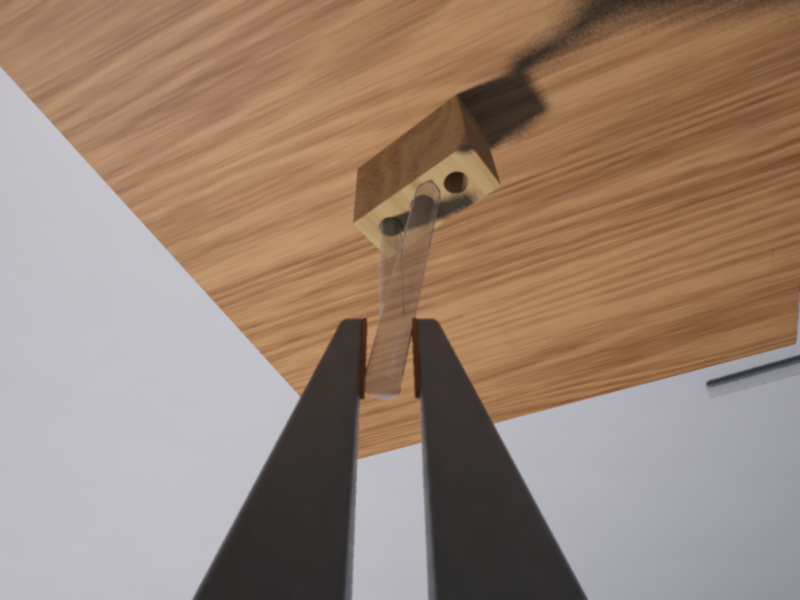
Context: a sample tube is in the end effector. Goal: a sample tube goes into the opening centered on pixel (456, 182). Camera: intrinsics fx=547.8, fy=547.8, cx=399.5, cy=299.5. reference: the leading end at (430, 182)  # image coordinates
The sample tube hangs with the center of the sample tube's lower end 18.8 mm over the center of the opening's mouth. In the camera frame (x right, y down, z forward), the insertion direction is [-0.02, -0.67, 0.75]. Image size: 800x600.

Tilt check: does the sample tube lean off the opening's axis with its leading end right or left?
right

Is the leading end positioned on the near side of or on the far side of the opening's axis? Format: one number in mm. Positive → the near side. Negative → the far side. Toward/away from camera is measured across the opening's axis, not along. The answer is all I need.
13.0

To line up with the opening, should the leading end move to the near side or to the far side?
far side

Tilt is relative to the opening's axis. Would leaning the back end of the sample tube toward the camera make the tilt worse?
Yes

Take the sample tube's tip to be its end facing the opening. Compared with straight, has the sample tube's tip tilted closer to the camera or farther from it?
Farther from the camera.

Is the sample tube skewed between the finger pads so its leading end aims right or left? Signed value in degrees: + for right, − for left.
10

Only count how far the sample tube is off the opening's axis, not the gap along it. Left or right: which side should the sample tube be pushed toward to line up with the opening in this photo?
right

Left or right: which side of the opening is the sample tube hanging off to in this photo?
left
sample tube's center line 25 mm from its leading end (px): (422, 218)
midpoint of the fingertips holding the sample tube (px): (389, 323)
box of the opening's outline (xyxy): [443, 171, 468, 193]
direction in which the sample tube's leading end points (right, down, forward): [0.16, -0.65, 0.74]
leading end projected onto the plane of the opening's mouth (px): (428, 158)
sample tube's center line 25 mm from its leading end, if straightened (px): (434, 219)
